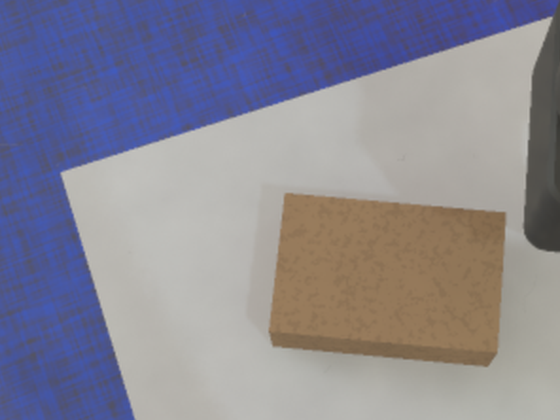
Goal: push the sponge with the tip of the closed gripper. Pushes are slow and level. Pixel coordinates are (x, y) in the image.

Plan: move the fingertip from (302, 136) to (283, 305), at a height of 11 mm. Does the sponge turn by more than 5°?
Yes
